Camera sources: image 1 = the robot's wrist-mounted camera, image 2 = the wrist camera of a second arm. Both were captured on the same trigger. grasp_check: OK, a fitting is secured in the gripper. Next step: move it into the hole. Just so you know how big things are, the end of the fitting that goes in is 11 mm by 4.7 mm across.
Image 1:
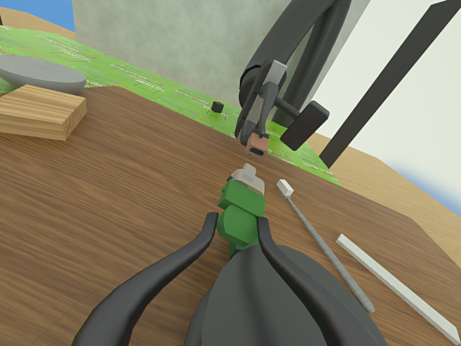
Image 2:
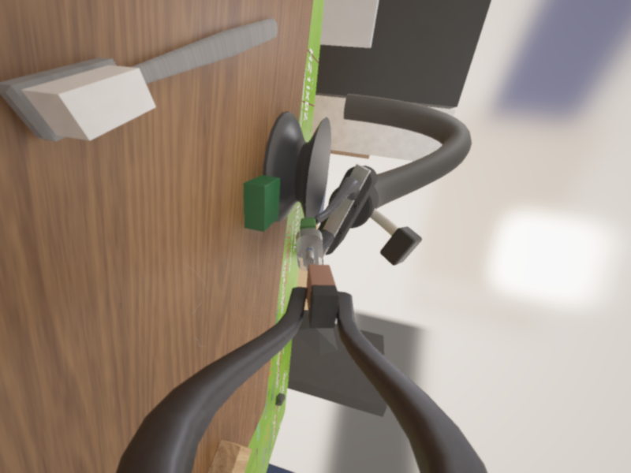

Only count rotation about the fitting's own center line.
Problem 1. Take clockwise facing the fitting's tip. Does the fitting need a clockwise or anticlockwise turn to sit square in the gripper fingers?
clockwise
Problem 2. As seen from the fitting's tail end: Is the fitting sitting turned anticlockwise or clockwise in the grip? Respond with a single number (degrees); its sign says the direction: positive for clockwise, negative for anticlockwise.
28.0
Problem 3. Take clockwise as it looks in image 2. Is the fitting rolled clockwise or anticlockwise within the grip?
anticlockwise
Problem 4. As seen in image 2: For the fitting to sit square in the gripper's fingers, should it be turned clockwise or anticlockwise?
clockwise
